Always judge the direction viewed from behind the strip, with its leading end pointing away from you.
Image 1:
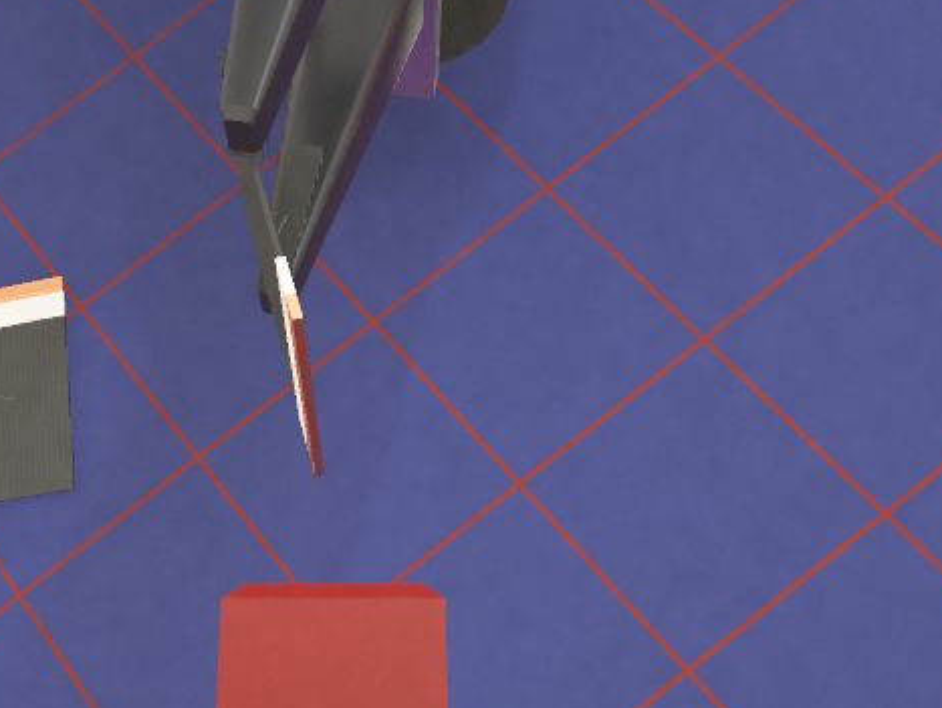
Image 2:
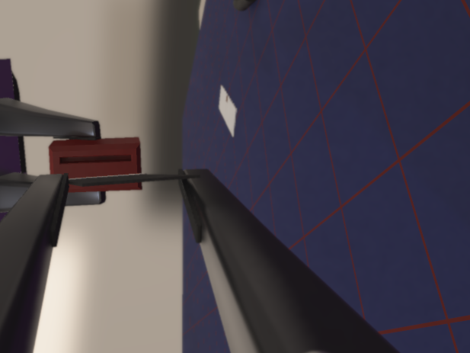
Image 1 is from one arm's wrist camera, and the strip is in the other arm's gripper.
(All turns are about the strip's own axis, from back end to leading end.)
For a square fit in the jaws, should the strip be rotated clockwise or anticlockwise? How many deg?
2° clockwise
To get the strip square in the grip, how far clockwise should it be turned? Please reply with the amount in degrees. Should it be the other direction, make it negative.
2
